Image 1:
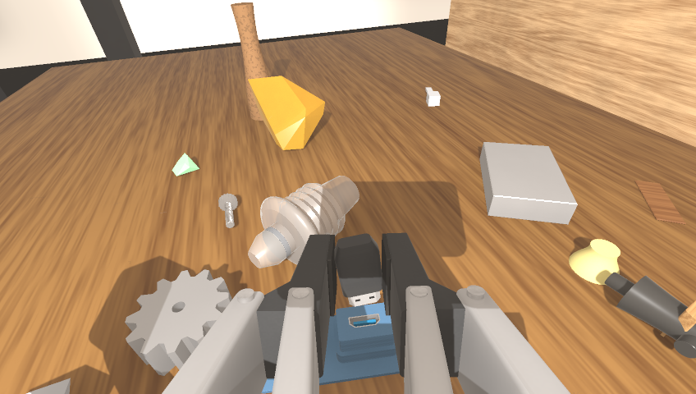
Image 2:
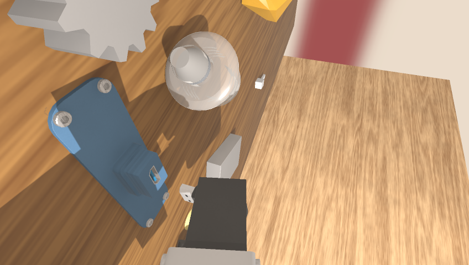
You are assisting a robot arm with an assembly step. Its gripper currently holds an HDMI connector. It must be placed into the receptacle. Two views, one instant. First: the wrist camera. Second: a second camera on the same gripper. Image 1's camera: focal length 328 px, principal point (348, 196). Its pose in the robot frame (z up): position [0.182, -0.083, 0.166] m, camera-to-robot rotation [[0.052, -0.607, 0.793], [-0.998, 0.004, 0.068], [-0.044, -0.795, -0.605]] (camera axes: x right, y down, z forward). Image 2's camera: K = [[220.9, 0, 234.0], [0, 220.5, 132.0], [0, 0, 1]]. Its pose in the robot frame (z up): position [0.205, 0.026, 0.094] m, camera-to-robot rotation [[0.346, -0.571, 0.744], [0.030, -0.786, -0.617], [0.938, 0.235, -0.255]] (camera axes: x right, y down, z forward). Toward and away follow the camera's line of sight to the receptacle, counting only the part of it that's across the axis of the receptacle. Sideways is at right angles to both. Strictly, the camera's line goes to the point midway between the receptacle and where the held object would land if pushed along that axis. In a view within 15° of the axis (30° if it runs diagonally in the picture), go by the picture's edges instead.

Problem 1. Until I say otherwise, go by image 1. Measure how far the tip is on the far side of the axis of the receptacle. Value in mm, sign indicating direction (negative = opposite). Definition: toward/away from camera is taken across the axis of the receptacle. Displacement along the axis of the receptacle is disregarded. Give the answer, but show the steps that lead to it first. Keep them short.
Image 1: tip at (364, 300), receptacle at (364, 320)
Image 2: tip at (183, 192), receptacle at (154, 176)
Let g be the gap along the axis, d the offset away from image 1's camera, and s the offset to the right in image 1
s ≈ 0.4 mm
In image 1 it looks 8.5 mm out along the axis: 0.53 g + 0.85 d = 8.5
In image 2 it looks 18.5 mm out along the axis: 0.86 g + 0.26 d + 0.43 s = 18.5
Solving: g = 22.5 mm, d = -4.1 mm
Answer: -4.1

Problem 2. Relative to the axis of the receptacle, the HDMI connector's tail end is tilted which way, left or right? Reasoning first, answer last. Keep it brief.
Tip at (364, 300)
30 mm back along its center line: (356, 254)
If it were straight, that would be at (363, 253)
The difference has a component of 7.2 px left
At about 2.59 px/mm, that's 7.2 / 2.59 = 2.8 mm
Its tail end leans asin(2.8 / 30) = 5° that way, so its tip points right
Answer: left

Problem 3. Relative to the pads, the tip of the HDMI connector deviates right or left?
right
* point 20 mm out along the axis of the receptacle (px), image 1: (363, 296)
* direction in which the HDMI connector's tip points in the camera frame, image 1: [0.14, 0.78, 0.61]
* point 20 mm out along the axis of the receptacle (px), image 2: (183, 185)
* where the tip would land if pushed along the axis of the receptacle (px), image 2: (150, 181)
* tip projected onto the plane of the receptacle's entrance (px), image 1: (365, 328)
